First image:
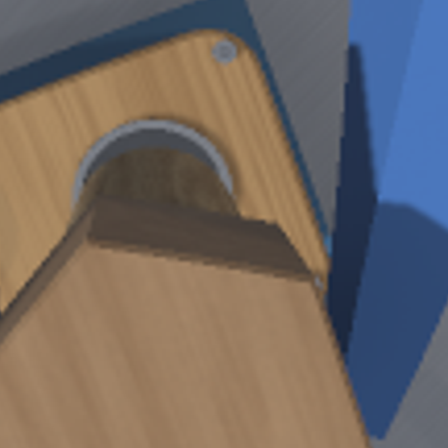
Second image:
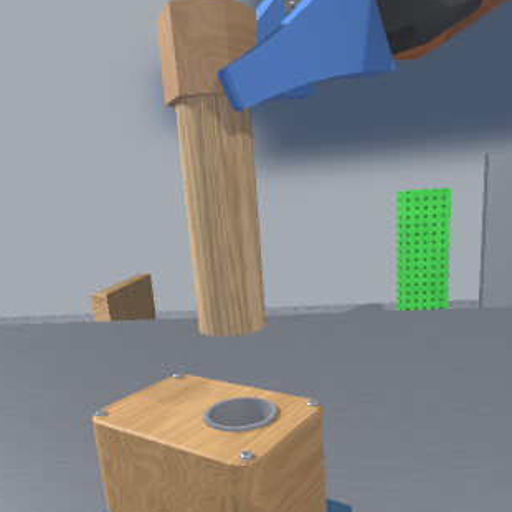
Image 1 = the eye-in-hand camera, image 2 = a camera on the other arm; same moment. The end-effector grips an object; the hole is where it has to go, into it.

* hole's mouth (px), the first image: (152,198)
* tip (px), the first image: (154,227)
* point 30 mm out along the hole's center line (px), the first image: (154,221)
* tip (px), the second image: (232,326)
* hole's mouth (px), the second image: (240,411)
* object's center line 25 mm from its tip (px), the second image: (227,264)
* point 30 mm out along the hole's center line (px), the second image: (234,343)
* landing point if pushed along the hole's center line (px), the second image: (240,411)
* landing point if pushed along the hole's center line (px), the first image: (153,198)
